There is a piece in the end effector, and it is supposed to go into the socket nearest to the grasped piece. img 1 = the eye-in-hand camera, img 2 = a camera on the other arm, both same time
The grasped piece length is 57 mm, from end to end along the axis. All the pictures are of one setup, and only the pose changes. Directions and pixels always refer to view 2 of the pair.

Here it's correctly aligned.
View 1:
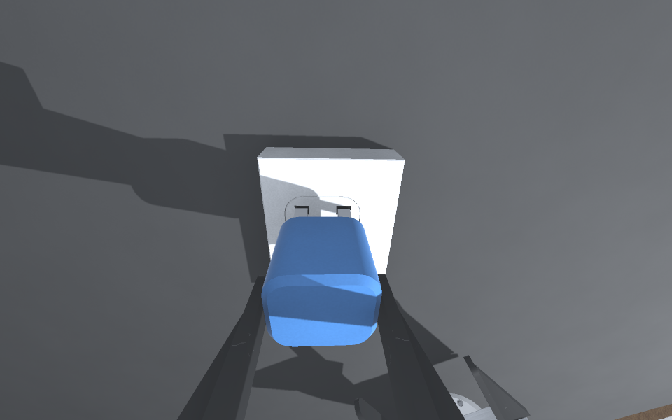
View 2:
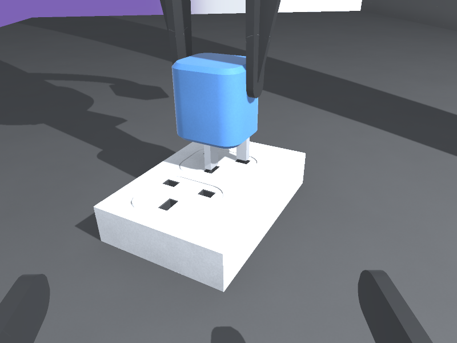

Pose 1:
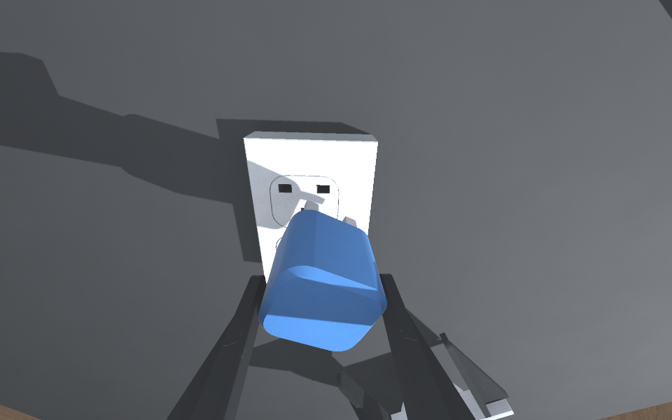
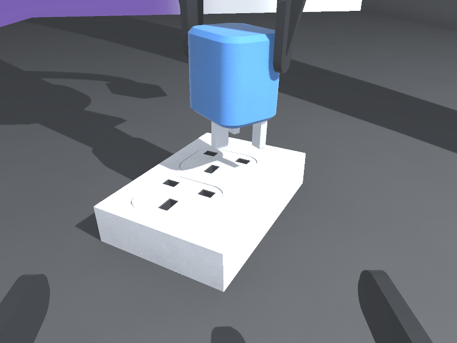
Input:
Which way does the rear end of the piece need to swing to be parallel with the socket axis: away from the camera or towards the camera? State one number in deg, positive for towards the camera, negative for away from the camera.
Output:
-1
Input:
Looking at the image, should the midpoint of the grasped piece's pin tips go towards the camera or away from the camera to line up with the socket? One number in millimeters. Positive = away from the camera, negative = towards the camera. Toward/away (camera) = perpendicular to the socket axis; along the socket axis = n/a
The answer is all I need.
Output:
10.2
